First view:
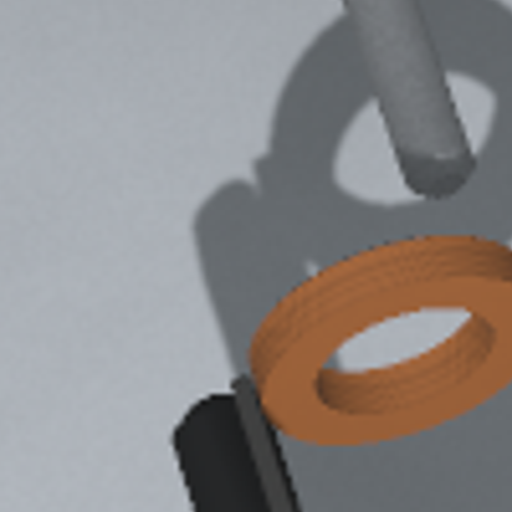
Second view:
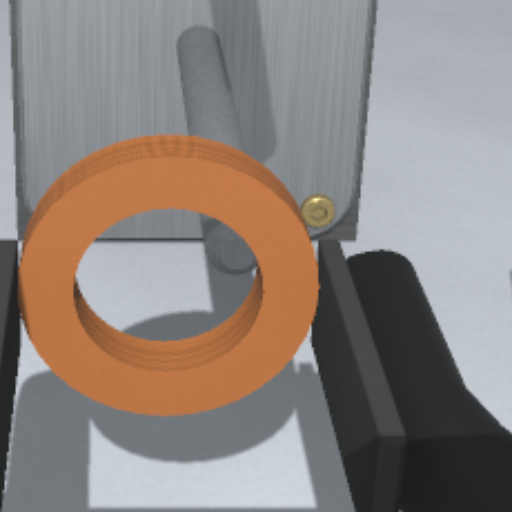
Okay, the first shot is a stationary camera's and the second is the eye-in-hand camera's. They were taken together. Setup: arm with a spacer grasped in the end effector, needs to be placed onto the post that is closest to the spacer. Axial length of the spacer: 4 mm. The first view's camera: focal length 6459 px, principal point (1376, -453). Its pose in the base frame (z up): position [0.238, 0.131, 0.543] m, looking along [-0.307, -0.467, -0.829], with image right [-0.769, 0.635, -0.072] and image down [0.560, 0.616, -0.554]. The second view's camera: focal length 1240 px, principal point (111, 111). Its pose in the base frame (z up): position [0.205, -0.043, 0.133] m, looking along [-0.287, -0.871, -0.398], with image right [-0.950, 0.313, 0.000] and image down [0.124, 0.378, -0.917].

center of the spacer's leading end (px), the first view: (390, 318)
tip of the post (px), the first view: (445, 186)
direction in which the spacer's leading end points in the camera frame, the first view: [-0.37, -0.76, 0.54]
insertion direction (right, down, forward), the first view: [-0.36, -0.76, 0.54]
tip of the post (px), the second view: (237, 254)
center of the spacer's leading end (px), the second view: (165, 264)
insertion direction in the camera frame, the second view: [0.00, -0.40, 0.92]
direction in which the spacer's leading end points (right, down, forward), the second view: [0.00, -0.40, 0.92]
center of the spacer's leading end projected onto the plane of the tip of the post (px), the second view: (159, 186)
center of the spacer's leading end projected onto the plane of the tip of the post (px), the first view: (342, 177)
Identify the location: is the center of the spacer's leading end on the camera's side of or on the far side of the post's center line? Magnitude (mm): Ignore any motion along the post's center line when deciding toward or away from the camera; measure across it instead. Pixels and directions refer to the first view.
camera's side, 6.9 mm
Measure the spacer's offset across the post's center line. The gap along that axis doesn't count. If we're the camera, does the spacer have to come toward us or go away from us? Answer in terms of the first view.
away from us
